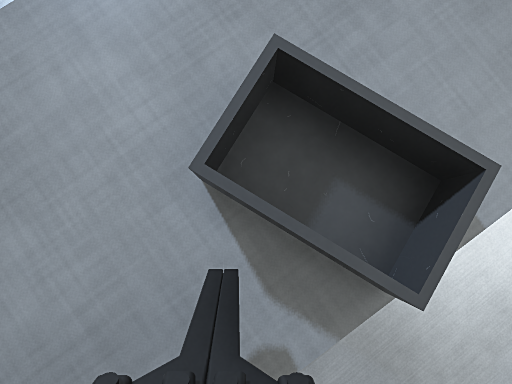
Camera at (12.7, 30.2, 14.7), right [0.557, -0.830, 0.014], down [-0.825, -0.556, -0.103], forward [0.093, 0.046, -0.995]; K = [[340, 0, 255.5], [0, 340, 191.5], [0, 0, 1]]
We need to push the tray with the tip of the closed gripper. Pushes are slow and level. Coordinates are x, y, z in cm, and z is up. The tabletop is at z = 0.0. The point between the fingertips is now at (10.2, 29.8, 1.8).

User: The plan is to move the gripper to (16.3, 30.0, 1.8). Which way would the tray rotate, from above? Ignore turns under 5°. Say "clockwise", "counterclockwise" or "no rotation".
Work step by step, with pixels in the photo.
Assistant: The push goes from (223, 290) to (307, 152).
In the photo, it goes mostly up.
The center of mass is at (332, 175). Projected to the push's height, it's at (336, 172).
The push's line passes left of the center of mass.
Pushing up, left of the center of mass, turns it clockwise.
Answer: clockwise
